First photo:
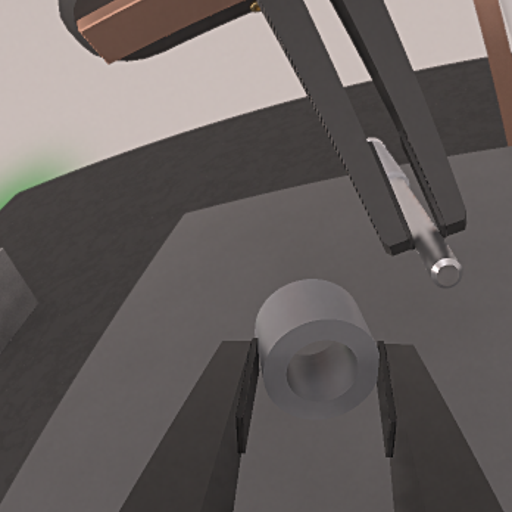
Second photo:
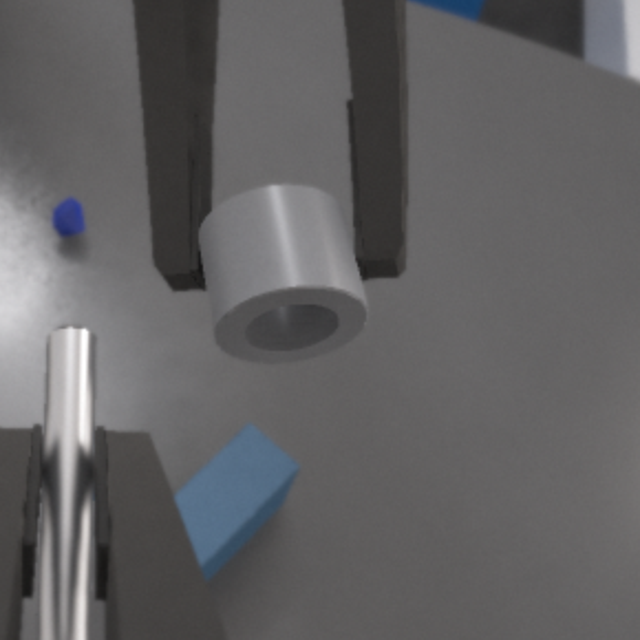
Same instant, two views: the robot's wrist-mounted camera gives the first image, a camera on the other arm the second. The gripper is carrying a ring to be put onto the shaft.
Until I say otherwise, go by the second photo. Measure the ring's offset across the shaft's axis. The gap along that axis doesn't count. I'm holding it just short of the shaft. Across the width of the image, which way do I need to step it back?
To the left.
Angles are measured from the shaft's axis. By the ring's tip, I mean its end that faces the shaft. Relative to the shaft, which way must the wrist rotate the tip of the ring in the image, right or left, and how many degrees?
Left, 6 degrees
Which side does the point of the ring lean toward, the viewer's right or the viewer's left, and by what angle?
The viewer's right, 6°
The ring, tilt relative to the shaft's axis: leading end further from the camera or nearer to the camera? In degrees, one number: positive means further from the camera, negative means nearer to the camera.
-4
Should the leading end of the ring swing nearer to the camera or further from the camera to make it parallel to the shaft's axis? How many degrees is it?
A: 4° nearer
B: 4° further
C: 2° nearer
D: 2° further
B
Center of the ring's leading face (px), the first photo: (308, 327)
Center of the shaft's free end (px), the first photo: (448, 275)
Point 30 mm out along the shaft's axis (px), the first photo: (489, 349)
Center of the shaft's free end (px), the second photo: (72, 331)
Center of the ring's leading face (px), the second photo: (292, 328)
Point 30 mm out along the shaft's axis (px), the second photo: (76, 146)
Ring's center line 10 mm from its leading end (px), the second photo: (279, 266)
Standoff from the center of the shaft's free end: 1.5 mm
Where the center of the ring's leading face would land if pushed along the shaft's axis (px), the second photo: (292, 338)
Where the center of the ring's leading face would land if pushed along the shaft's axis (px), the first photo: (307, 323)
